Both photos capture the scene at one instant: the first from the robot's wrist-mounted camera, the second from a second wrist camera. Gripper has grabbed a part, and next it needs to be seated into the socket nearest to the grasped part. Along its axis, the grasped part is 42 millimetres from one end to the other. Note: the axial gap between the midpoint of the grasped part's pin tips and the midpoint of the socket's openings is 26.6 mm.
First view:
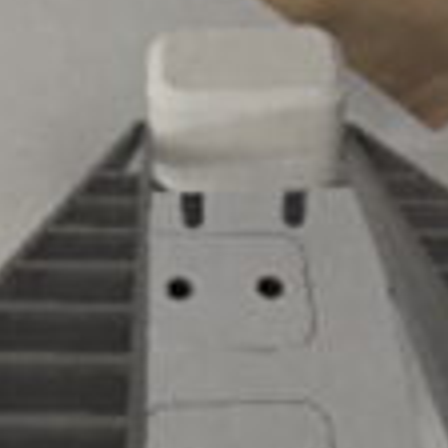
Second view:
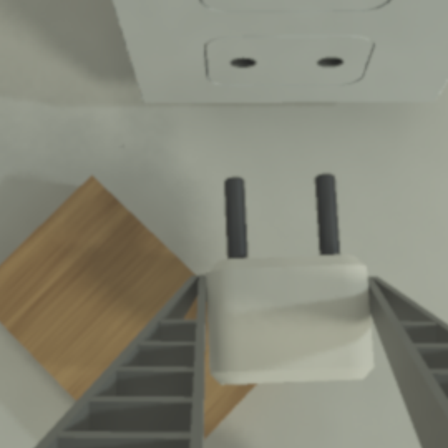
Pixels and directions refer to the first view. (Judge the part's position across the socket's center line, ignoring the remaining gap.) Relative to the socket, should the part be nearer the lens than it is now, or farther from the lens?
Farther

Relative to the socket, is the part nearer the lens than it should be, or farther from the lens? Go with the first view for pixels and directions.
Nearer

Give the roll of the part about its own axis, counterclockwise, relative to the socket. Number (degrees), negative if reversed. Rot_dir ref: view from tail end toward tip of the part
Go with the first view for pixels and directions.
-2

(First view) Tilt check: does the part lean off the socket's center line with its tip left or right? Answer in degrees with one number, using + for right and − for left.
3

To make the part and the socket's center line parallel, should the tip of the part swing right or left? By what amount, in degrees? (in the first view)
Left, 3 degrees

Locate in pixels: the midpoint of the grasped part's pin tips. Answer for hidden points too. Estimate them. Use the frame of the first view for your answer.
(243, 220)

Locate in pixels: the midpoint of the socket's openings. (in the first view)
(224, 288)

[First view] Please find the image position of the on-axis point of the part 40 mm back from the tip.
(246, 67)

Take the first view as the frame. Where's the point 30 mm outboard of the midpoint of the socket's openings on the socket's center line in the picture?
(232, 198)

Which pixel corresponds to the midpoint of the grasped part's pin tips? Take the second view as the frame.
(279, 177)

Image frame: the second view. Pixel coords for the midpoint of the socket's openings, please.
(286, 62)

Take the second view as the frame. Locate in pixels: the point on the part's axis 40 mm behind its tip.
(290, 371)

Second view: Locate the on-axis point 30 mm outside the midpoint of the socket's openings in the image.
(288, 195)

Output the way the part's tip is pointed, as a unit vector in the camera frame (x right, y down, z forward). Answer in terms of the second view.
[-0.04, -0.98, 0.20]

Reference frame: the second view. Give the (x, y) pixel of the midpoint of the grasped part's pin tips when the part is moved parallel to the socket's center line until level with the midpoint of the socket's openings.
(278, 57)

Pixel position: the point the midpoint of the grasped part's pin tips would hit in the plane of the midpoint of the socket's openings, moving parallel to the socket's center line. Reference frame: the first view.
(235, 299)

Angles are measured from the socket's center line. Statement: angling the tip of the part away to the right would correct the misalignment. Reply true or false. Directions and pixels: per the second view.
true

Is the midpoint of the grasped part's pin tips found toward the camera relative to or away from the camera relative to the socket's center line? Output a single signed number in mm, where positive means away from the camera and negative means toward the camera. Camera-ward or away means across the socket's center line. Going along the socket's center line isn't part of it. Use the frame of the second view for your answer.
-3
